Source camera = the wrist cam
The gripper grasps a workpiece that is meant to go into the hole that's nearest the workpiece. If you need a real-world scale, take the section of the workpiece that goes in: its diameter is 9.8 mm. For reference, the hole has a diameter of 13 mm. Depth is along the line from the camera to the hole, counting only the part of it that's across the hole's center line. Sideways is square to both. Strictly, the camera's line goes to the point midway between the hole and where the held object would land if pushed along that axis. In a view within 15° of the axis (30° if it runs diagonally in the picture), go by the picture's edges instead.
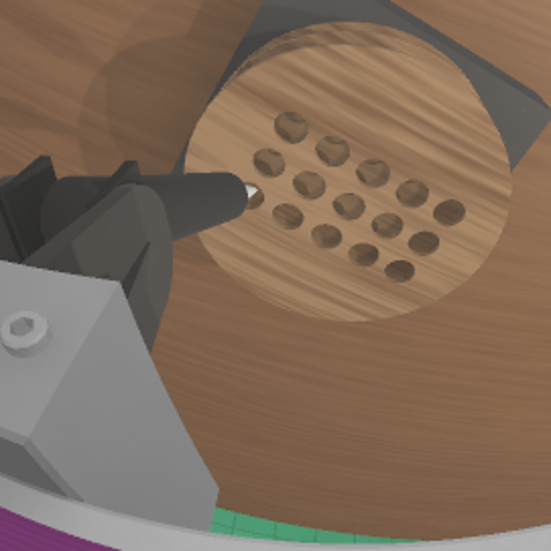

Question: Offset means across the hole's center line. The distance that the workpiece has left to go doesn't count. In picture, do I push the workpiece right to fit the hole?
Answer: Yes
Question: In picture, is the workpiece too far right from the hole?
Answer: No
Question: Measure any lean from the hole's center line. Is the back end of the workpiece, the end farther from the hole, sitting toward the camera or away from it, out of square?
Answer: Toward the camera
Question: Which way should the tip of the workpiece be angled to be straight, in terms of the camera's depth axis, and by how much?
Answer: Toward the camera, 26°
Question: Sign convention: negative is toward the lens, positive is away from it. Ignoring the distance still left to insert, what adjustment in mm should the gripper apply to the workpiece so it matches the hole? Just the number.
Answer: -4.8
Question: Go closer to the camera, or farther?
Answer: Closer.
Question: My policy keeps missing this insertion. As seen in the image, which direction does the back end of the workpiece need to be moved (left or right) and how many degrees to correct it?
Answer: Right, 12 degrees
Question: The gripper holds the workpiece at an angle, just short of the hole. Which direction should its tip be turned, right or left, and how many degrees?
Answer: Left, 12 degrees
